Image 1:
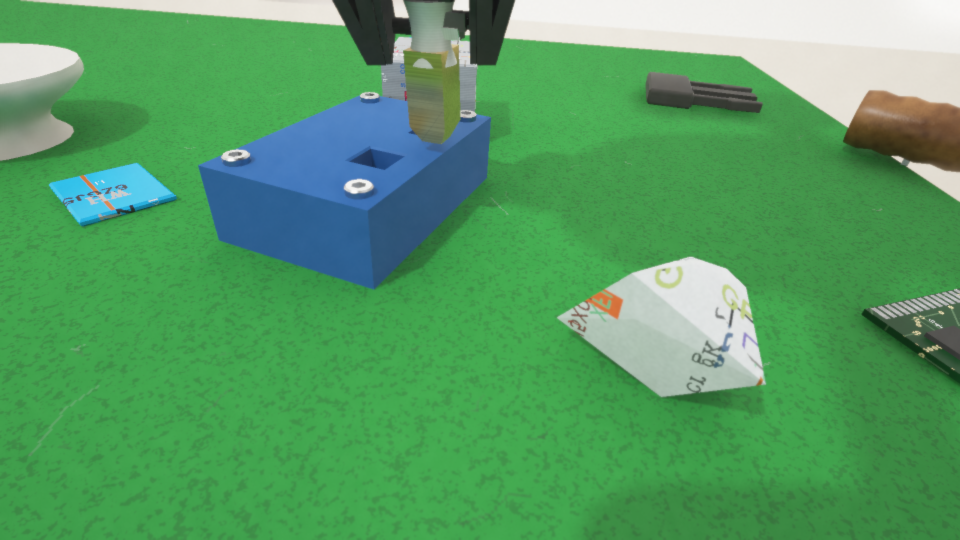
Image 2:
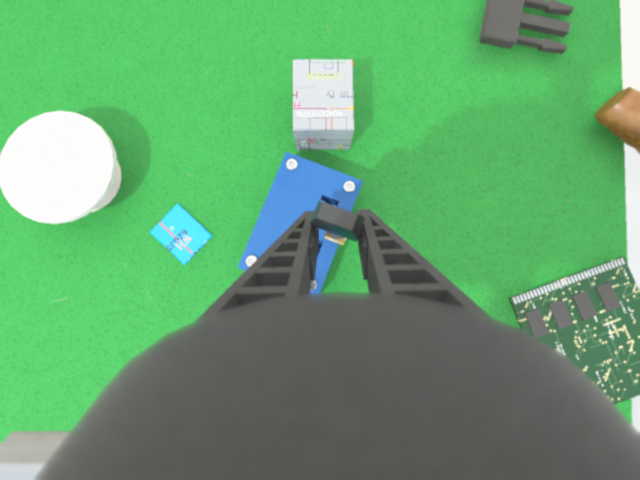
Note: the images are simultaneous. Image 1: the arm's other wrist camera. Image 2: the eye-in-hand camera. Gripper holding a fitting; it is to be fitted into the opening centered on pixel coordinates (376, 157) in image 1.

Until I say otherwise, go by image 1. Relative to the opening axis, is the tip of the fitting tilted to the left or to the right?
Right
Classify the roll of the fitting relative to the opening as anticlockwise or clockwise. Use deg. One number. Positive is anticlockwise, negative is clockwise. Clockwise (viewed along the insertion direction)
1
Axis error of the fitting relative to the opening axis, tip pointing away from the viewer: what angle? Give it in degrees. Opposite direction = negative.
1
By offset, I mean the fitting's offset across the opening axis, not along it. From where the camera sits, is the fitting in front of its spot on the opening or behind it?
behind
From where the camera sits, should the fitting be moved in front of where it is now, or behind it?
in front
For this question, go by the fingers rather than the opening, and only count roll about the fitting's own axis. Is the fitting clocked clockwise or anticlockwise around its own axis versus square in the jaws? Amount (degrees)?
22° clockwise
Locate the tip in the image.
(436, 139)
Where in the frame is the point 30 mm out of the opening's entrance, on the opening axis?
(367, 15)
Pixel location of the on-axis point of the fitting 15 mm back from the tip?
(432, 74)
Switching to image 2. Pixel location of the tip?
(337, 234)
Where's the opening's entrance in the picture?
(311, 247)
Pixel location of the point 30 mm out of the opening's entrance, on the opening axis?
(309, 241)
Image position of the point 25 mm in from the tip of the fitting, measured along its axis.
(337, 228)
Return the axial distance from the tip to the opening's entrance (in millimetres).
2.9
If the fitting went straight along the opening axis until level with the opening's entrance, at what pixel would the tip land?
(337, 234)
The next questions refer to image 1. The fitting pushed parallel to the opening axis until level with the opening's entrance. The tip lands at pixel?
(436, 150)
